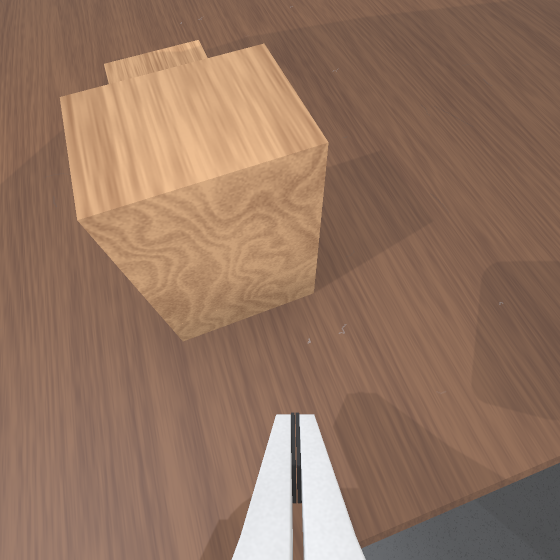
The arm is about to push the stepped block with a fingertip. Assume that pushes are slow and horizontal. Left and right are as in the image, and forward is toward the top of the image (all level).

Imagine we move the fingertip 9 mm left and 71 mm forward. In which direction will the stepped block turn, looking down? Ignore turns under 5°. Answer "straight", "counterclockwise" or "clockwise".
counterclockwise

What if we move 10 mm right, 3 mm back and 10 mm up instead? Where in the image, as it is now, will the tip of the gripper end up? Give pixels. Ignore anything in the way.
(338, 441)

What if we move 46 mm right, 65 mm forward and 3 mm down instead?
(426, 224)

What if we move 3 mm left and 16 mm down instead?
(283, 435)

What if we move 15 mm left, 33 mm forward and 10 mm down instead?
(246, 322)
